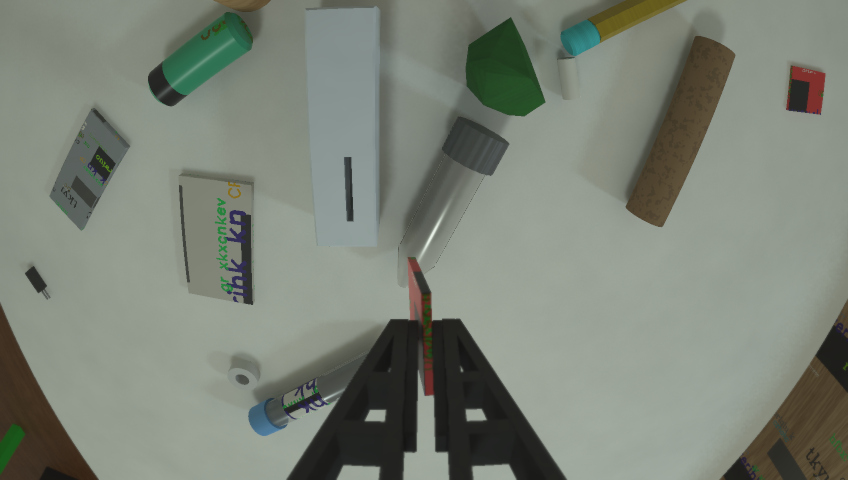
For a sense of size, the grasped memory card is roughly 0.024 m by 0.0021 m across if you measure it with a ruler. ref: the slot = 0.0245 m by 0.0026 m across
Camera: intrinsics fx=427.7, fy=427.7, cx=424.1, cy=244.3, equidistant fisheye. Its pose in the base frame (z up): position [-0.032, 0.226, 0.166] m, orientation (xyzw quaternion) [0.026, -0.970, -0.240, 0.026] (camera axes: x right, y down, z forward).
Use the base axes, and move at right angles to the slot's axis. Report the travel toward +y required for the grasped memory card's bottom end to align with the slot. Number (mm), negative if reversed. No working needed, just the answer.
-14.5

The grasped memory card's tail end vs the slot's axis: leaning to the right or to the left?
Right

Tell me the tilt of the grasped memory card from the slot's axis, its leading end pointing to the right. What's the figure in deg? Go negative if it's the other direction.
-2

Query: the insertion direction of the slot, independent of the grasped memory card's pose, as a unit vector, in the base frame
[0.00, 0.00, -1.00]

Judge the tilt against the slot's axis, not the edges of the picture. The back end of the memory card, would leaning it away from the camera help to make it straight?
Yes

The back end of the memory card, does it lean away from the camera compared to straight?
No

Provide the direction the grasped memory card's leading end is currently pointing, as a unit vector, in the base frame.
[0.07, 0.29, -0.96]

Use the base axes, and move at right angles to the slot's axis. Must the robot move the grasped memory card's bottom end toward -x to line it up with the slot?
No

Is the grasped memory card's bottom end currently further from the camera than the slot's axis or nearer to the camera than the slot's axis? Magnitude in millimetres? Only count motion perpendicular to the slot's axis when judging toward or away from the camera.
Further, 12.0 mm

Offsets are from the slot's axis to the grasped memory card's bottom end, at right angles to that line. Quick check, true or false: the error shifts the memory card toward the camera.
False

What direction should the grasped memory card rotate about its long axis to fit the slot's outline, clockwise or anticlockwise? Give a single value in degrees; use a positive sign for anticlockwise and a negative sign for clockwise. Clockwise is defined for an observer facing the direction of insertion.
-2

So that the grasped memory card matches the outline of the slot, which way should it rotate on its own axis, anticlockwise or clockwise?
Clockwise
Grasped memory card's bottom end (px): x=412, y=298
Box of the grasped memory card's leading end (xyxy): [407, 256, 418, 338]
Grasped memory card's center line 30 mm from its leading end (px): x=426, y=343
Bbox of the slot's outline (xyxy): [343, 157, 353, 221]
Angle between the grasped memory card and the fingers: 15°
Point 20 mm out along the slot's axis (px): x=341, y=212
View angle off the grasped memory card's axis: 19°
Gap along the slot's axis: 44.2 mm
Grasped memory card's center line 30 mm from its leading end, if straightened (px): x=415, y=375
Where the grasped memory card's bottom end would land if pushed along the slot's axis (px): x=411, y=229
